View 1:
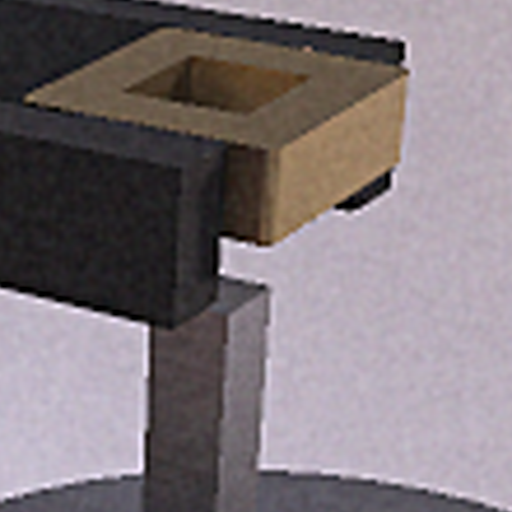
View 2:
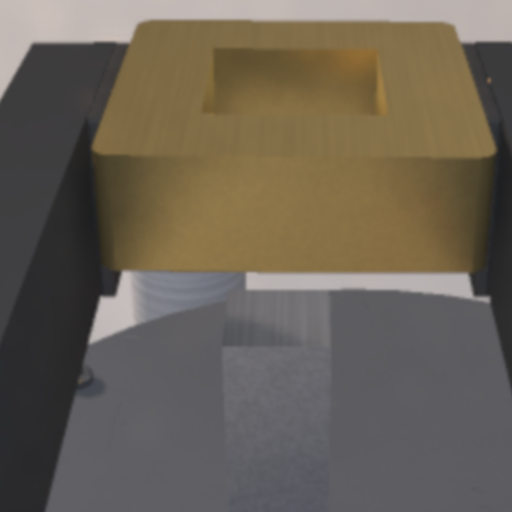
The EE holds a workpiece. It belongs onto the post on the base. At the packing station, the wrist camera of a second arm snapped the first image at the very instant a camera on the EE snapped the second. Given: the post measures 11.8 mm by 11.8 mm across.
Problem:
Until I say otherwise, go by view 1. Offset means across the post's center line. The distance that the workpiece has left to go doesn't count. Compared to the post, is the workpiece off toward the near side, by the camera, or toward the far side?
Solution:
Toward the near side, 1.7 mm.

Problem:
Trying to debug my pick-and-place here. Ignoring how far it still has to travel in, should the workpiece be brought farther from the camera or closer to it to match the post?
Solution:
Farther

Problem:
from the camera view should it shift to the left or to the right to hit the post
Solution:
to the right

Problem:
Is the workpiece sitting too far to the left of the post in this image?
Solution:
Yes
